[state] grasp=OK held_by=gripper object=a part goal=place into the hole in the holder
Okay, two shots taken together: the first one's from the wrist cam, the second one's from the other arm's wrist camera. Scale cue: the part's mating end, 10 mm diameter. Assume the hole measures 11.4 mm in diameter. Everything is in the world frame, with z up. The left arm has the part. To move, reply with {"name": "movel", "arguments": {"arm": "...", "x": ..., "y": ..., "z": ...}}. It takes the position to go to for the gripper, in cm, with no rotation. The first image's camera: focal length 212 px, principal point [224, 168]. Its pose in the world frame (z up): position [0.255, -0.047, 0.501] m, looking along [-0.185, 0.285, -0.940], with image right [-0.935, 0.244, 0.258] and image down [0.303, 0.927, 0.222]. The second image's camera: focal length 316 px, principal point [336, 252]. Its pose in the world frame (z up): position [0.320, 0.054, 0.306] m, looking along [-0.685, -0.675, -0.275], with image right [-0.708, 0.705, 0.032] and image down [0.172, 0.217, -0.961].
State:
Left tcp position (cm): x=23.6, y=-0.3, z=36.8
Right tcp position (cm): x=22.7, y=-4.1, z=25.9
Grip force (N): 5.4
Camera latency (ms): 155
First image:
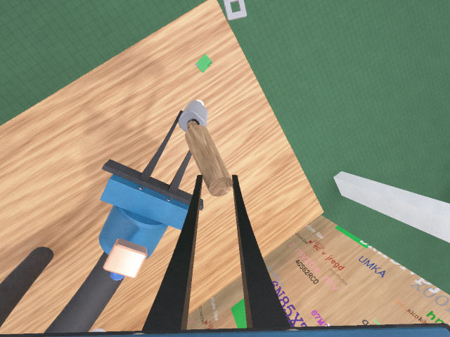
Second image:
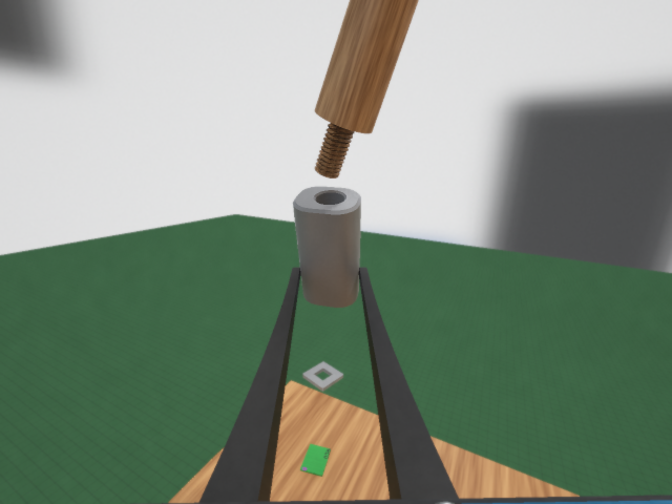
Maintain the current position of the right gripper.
{"name": "movel", "arguments": {"arm": "right", "x": 22.7, "y": -4.1, "z": 25.9}}
